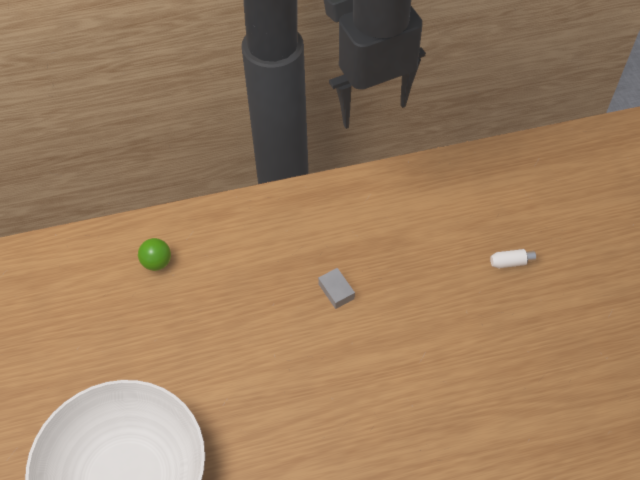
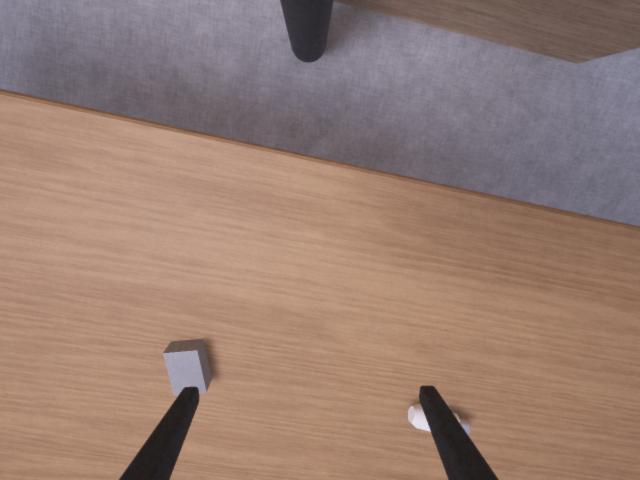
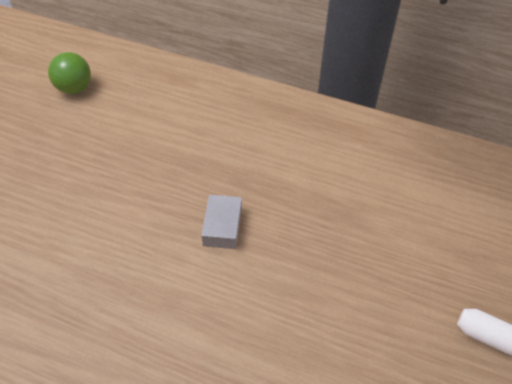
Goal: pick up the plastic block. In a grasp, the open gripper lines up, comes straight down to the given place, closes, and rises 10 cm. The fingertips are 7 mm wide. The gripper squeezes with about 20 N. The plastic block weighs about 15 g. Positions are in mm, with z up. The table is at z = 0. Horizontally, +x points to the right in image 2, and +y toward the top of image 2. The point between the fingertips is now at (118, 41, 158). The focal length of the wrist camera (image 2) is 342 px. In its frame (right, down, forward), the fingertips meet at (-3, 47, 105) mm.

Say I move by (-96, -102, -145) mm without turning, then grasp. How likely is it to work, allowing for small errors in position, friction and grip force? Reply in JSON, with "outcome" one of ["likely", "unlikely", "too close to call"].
{"outcome": "too close to call"}
